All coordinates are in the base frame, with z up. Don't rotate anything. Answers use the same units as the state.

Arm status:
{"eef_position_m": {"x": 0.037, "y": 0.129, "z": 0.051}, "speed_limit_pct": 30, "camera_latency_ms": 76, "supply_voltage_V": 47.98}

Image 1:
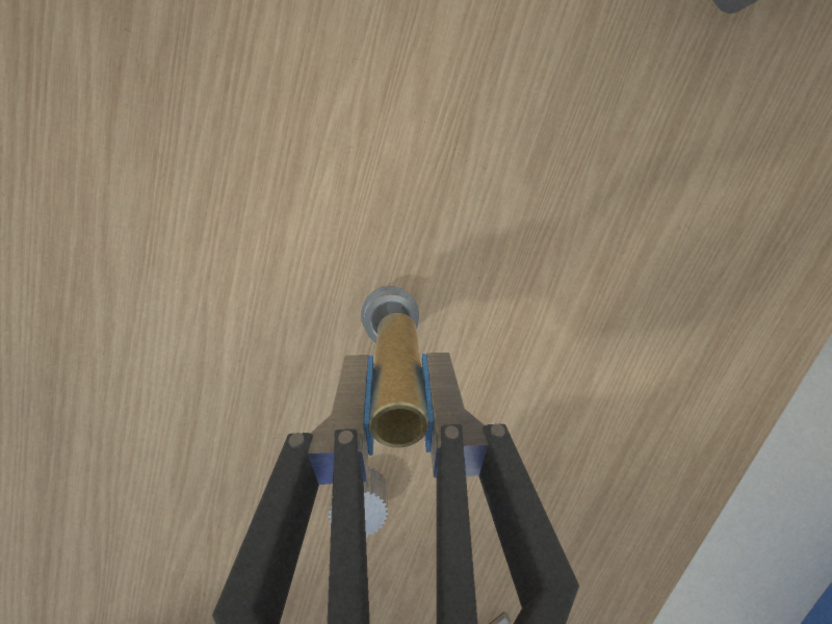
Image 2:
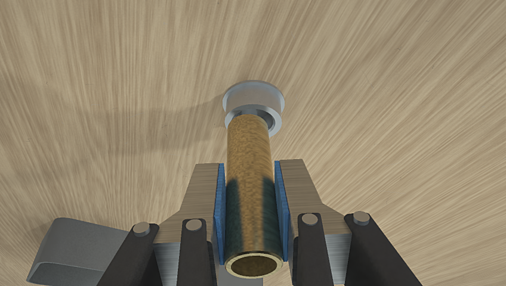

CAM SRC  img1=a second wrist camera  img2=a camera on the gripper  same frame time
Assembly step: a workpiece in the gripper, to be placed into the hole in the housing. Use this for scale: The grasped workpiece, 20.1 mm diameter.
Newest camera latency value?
76 ms
